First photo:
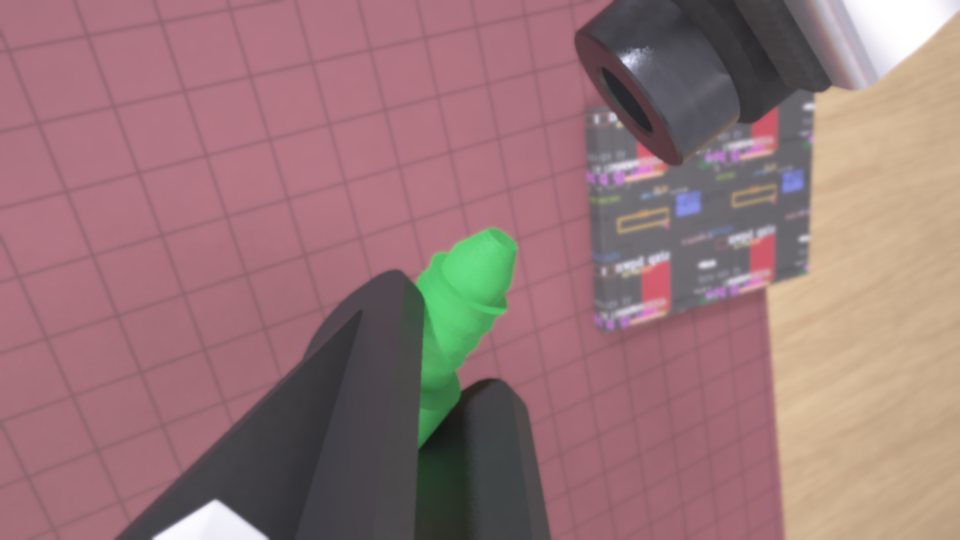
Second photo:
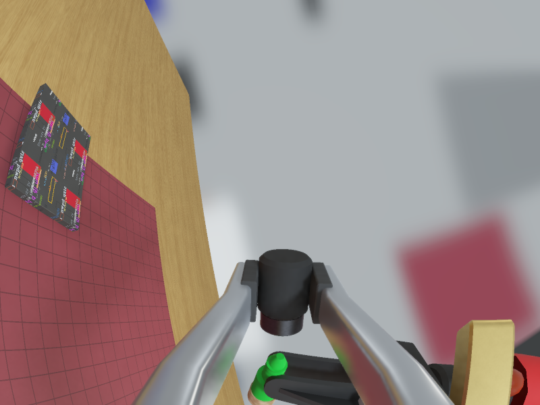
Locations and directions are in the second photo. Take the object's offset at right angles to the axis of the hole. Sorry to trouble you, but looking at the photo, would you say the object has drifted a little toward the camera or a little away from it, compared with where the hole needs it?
away
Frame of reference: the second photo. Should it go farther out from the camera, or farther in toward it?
Farther in toward the camera, 3.7 mm.
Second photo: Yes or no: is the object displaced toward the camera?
No
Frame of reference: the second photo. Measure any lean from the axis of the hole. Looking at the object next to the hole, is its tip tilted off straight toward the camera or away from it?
Its tip is tilted off toward the camera.
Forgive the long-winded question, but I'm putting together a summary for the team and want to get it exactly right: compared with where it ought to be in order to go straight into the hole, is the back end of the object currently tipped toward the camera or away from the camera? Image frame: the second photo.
Away
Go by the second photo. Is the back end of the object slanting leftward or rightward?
It slants leftward.
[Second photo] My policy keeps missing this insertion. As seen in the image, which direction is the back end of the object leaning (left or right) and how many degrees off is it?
Left, 11 degrees
